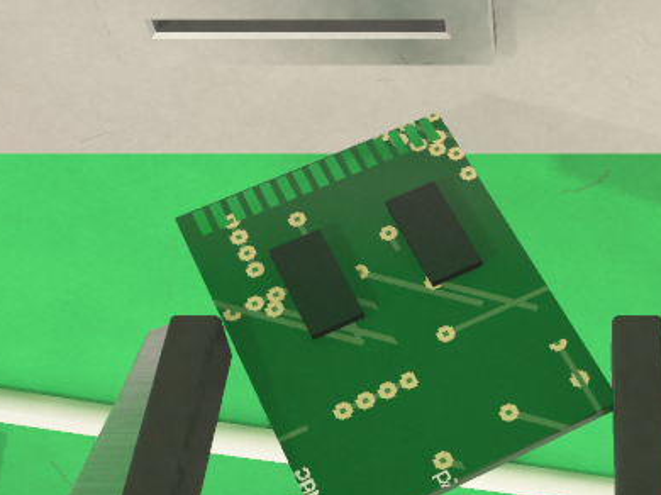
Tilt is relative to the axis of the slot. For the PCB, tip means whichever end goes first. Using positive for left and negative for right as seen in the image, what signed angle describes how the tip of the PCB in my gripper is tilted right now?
27.3°
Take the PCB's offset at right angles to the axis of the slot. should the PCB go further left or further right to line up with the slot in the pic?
further left
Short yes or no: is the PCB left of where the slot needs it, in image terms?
No
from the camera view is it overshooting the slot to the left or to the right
to the right
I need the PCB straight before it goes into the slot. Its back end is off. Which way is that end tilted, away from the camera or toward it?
Toward the camera.
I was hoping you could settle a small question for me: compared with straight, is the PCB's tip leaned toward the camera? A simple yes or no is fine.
No
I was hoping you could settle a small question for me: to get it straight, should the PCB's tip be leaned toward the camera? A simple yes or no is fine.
Yes
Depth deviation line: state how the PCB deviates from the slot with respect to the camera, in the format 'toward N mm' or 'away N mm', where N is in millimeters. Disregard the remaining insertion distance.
away 11 mm
